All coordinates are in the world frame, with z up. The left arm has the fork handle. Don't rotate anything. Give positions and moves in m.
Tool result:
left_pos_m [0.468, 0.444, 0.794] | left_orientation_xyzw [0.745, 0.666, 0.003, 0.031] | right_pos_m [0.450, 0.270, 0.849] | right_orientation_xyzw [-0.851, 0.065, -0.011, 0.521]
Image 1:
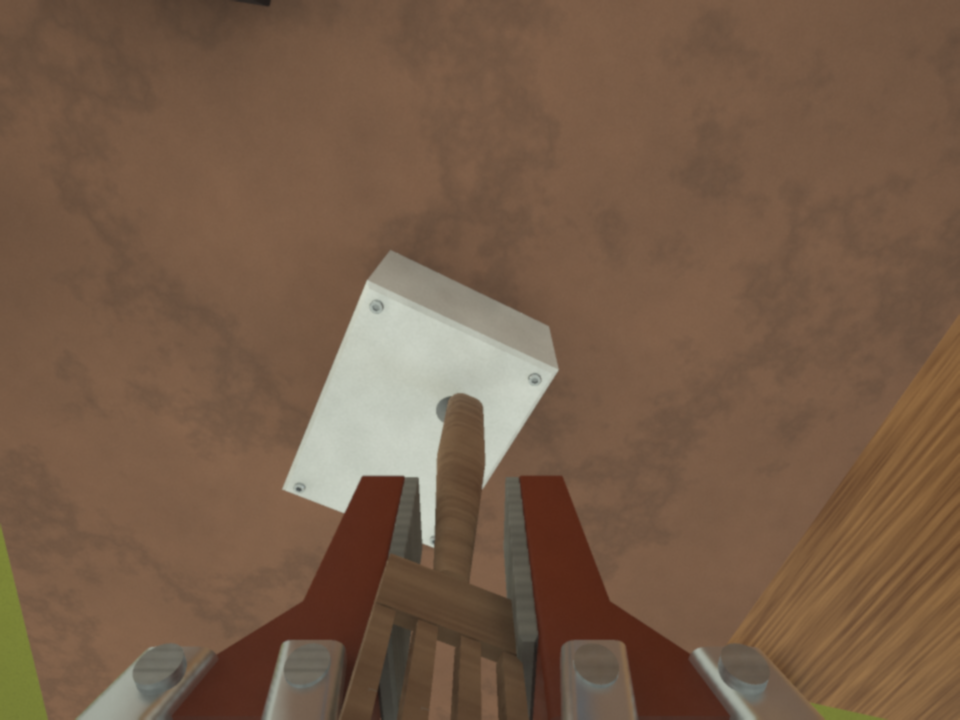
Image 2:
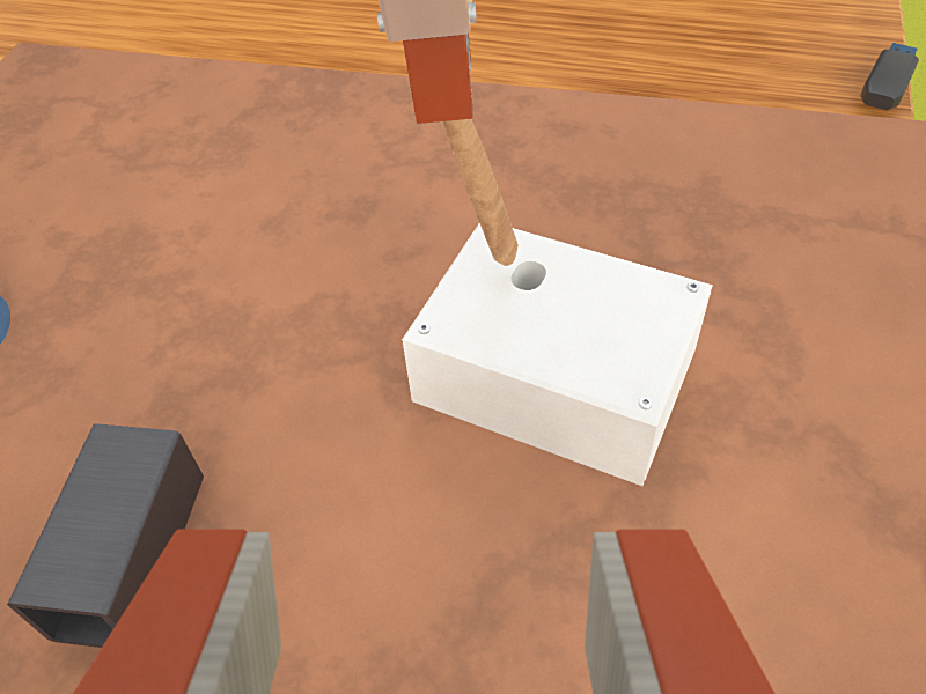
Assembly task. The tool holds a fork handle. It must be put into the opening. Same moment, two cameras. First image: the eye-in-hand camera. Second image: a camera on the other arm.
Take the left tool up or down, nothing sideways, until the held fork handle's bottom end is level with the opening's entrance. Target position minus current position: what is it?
[0.000, 0.000, -0.005]
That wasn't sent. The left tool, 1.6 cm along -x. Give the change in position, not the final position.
[-0.016, 0.000, 0.000]
